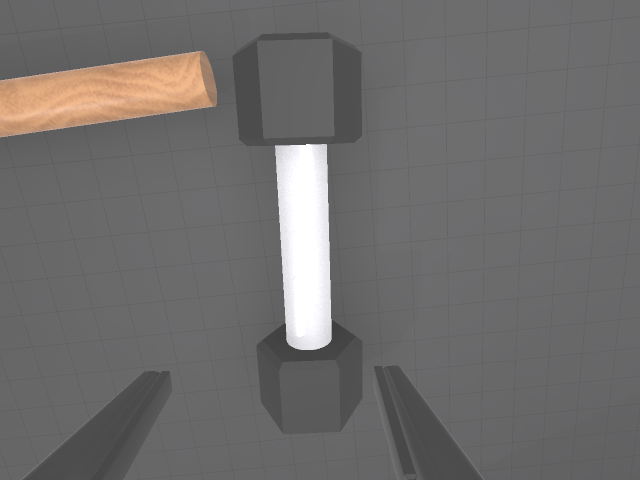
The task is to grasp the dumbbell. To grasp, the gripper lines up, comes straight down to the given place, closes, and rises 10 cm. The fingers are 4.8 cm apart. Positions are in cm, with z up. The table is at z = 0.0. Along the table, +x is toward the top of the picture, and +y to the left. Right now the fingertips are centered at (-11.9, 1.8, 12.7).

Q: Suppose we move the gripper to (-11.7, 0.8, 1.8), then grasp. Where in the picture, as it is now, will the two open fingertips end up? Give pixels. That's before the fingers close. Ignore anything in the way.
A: (265, 248) and (358, 246)

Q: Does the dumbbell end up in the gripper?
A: Yes.

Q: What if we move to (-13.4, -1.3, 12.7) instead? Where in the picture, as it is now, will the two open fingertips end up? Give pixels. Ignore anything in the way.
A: (304, 431) and (495, 426)

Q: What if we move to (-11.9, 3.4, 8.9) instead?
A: (161, 312) and (306, 309)

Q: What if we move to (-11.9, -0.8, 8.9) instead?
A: (290, 310) and (432, 307)

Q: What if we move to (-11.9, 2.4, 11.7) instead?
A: (160, 357) and (343, 353)

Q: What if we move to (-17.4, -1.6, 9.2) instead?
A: (314, 452) and (445, 449)

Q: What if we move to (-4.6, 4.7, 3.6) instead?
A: (162, 97) and (277, 96)

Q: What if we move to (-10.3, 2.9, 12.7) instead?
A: (115, 318) and (327, 314)
